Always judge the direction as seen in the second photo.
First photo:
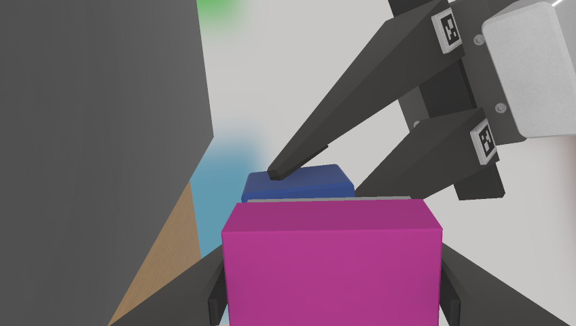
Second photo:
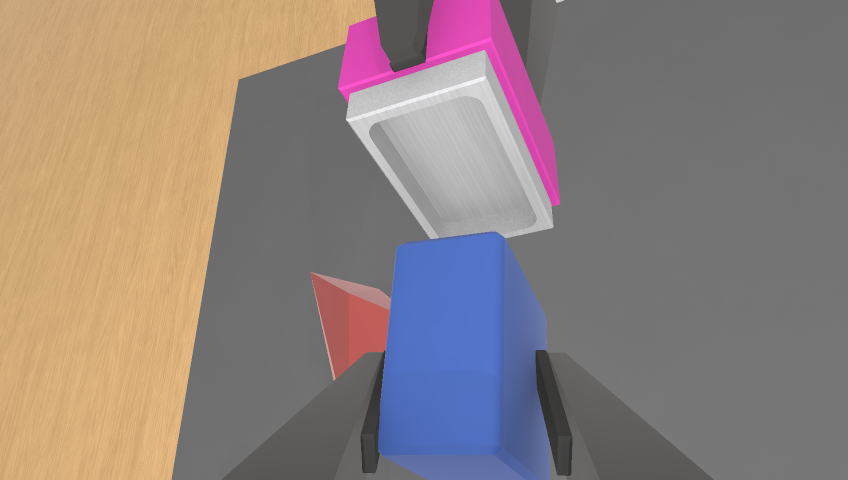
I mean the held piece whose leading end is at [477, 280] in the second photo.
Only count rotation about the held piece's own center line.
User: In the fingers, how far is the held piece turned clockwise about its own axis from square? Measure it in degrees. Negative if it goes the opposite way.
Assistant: -18
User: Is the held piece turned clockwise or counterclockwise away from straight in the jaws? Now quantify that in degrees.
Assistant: 18 degrees counterclockwise
